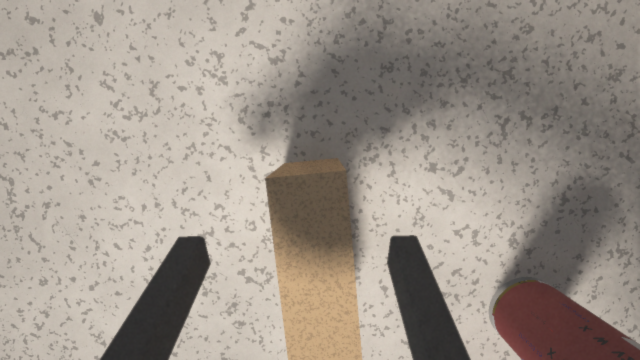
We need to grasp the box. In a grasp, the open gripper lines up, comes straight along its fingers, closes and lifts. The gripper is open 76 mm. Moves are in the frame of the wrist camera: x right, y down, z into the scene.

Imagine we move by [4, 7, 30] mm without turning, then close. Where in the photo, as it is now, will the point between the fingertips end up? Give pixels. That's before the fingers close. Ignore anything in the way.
[309, 251]

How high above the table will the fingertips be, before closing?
64 mm

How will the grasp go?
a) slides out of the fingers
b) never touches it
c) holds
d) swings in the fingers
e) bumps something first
c

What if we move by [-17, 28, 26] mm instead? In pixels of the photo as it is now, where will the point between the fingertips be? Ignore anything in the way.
[268, 294]

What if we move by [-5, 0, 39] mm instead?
[294, 234]
